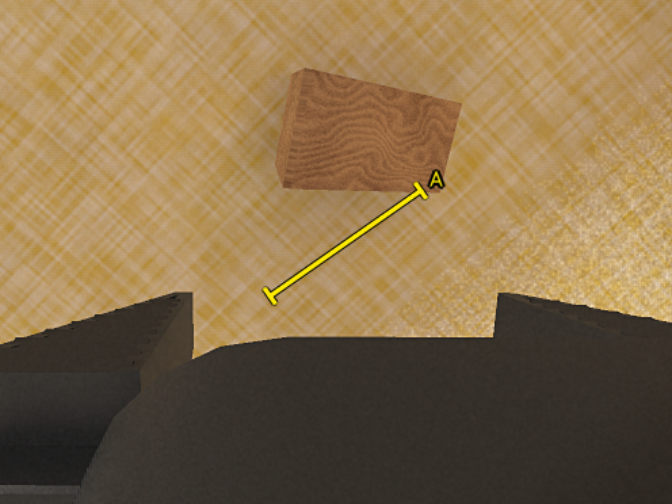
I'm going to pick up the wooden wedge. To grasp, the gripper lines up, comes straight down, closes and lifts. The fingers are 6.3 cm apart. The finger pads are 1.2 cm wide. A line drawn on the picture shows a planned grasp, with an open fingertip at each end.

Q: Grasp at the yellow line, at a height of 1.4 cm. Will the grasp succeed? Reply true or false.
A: false
